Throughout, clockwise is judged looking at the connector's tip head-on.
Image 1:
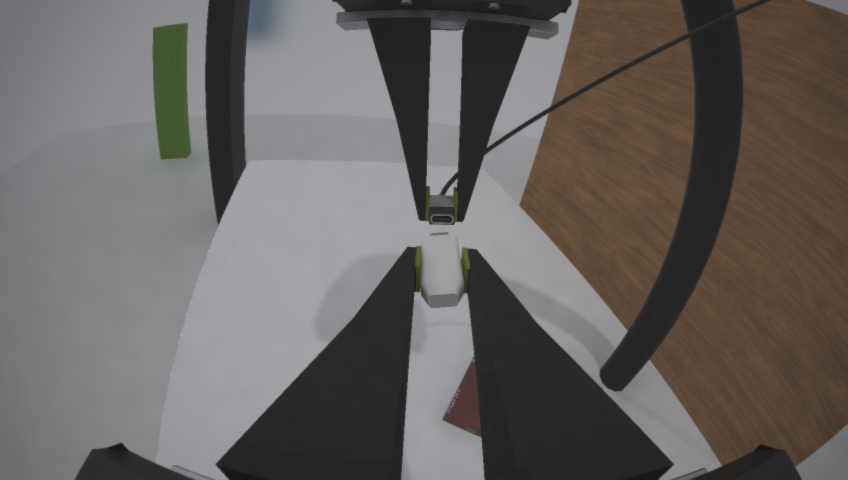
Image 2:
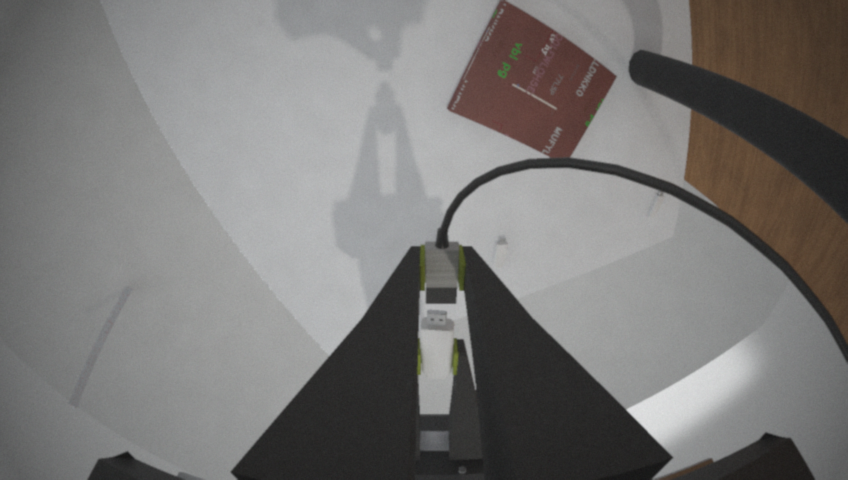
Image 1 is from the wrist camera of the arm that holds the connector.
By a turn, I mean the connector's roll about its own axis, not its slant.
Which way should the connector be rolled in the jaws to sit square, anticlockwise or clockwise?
anticlockwise

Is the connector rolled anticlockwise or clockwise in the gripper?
clockwise
